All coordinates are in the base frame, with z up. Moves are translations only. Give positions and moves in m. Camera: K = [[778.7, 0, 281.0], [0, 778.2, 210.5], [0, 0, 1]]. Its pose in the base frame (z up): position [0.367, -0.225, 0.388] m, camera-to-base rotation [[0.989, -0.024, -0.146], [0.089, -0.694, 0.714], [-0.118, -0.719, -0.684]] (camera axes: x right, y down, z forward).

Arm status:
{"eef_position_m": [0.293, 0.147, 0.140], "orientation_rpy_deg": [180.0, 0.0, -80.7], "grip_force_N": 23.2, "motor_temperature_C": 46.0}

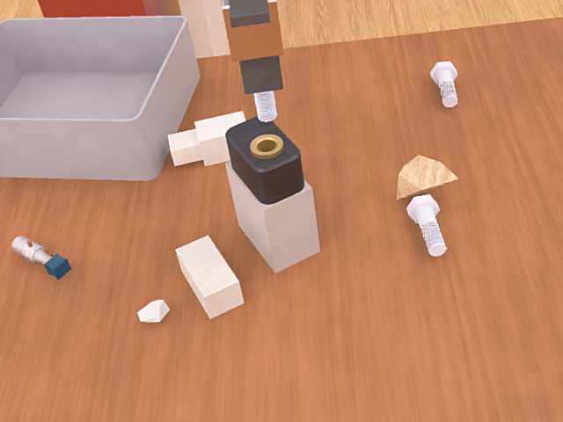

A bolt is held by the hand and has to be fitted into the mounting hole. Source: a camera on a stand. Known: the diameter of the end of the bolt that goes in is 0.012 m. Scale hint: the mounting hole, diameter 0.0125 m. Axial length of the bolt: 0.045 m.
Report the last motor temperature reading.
46.0 C
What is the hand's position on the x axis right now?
0.293 m
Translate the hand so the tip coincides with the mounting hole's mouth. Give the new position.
[0.290, 0.145, 0.120]
